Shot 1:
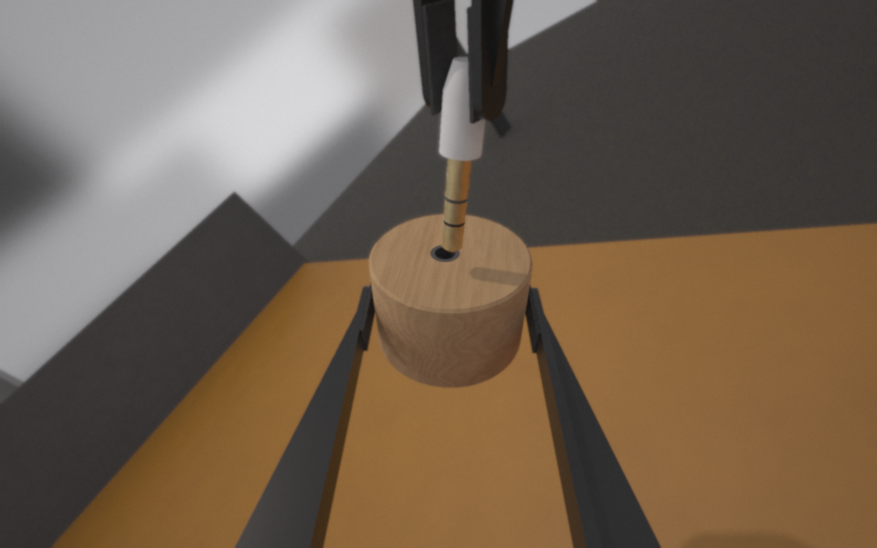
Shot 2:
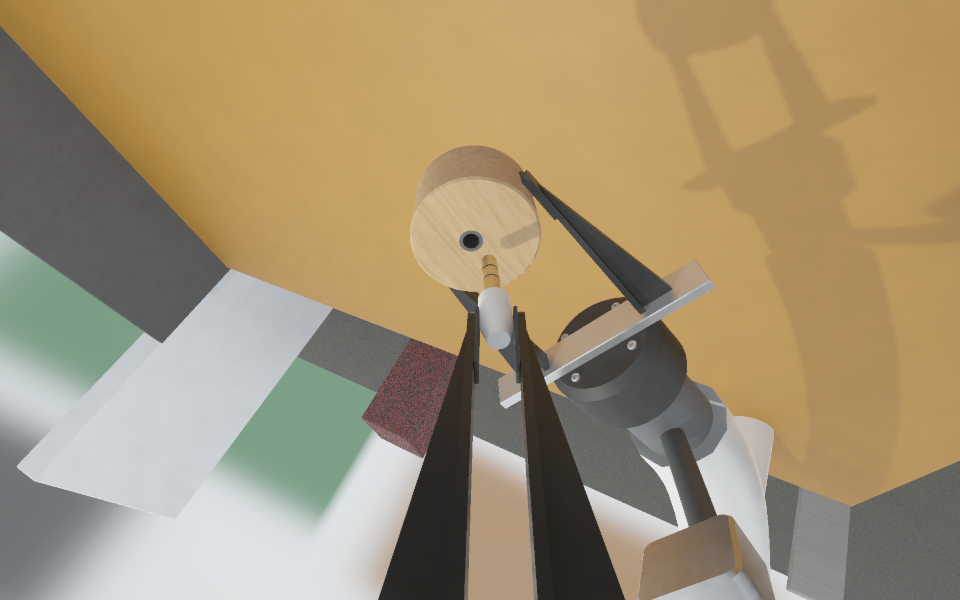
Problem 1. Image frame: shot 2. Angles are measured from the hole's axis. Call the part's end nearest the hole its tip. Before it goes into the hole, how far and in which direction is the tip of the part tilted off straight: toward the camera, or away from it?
5° away from the camera
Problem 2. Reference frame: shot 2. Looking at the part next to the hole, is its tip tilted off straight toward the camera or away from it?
Its tip is tilted off away from the camera.
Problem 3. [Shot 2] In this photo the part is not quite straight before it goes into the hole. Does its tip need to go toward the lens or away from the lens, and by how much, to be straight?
Toward the lens, 5°
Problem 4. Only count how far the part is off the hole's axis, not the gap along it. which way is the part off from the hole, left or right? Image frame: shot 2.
right
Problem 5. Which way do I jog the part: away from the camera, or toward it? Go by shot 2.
toward
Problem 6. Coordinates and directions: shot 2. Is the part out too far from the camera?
Yes
